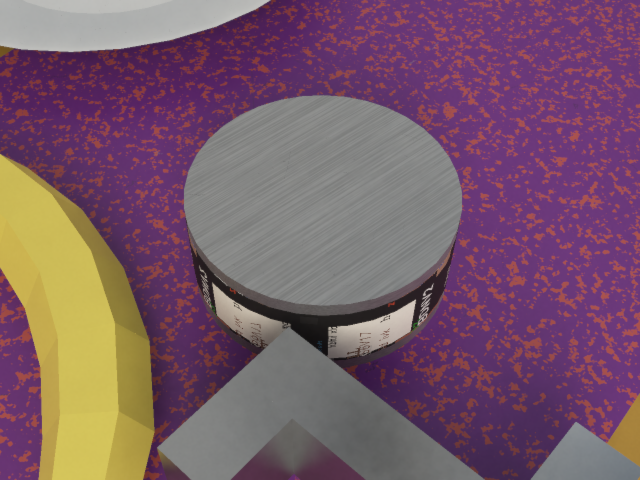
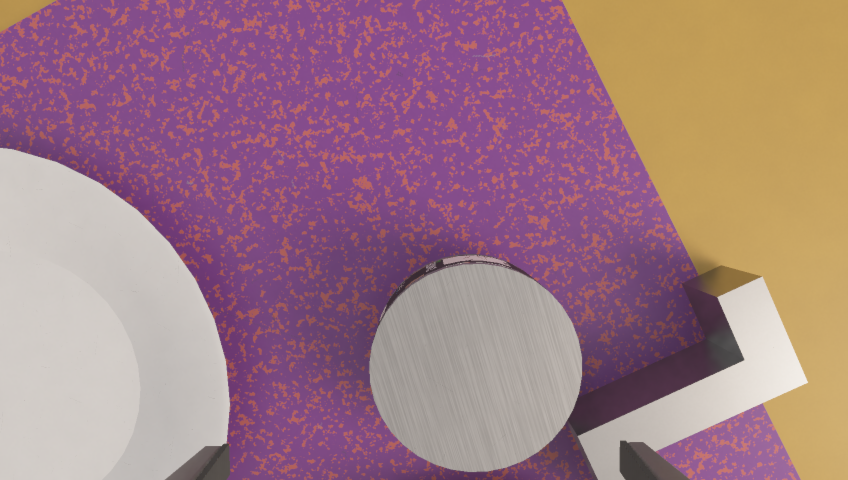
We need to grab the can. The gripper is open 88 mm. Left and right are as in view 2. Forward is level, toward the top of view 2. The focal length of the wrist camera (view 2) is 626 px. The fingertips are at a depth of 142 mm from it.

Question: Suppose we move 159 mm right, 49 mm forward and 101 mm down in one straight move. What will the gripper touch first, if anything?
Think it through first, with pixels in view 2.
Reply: Path of the gripper's tip: [424, 457] to [840, 216]
Height above the table: 142 mm to 41 mm
Nothing is in the way.
Answer: Nothing

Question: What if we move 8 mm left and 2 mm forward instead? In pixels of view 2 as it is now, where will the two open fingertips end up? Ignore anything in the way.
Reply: [193, 448] and [582, 444]

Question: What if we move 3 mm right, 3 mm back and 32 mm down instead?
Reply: [277, 417] and [595, 414]

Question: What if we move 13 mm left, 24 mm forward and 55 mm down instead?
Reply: [239, 306] and [522, 303]

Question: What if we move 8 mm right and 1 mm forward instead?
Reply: [263, 456] and [653, 452]
